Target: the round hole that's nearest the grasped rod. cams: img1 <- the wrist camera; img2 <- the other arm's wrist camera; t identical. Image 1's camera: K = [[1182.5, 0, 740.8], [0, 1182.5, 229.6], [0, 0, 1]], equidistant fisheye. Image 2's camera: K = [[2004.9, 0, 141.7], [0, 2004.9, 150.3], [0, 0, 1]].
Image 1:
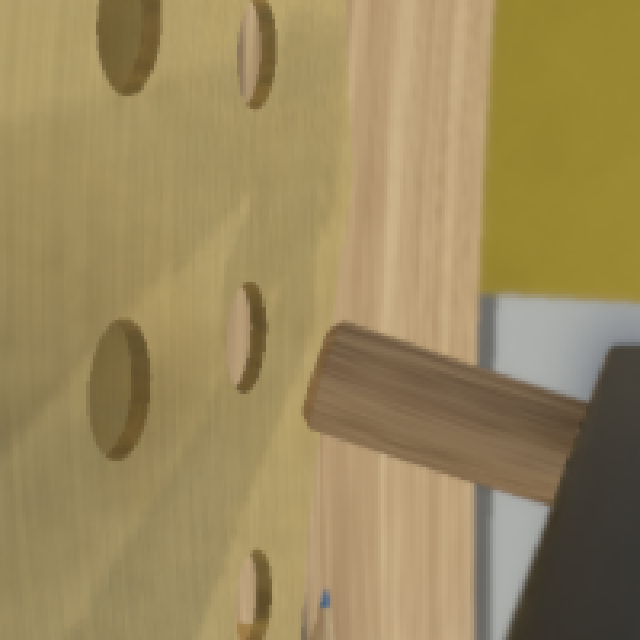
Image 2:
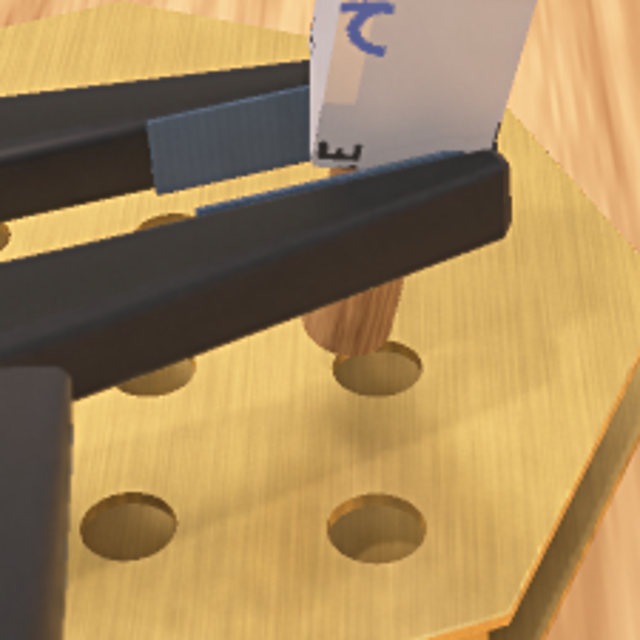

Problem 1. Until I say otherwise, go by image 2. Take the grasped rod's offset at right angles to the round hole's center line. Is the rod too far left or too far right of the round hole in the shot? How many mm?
Left, 4.7 mm

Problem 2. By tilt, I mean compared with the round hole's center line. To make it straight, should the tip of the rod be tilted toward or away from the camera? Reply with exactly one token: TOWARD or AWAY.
TOWARD

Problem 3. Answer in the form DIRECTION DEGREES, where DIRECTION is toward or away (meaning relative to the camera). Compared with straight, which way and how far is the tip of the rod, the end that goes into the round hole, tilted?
away 16.9

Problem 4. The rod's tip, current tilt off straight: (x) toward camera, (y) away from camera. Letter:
y

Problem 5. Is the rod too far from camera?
No

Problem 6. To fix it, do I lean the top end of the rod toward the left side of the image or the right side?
Left side

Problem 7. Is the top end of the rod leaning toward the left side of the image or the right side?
Right side

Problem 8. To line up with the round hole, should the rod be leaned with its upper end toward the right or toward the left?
Its upper end should be leaned toward the left.
